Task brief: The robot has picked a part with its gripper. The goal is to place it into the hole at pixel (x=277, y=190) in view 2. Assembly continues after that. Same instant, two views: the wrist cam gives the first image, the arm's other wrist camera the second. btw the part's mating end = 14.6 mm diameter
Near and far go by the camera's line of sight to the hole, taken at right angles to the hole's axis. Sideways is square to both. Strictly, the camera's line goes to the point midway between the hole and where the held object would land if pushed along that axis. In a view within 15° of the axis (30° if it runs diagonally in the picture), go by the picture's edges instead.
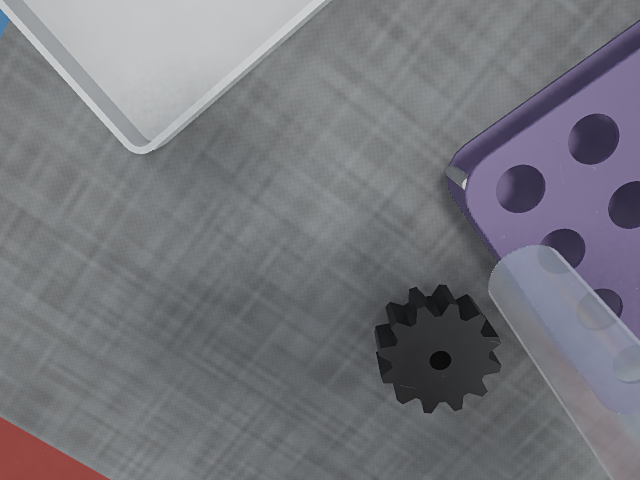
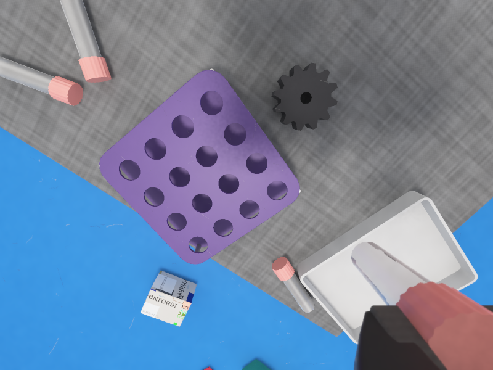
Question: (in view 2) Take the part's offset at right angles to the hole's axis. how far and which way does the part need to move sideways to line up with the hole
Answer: 24.7 mm left
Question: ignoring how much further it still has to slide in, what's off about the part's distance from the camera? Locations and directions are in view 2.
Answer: it's too far
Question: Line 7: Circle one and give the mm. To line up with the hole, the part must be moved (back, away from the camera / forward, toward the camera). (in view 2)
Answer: Forward, toward the camera, 18.9 mm
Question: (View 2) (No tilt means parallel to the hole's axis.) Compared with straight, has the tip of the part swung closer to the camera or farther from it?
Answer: farther
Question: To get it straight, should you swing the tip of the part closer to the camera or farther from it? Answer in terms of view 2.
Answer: closer
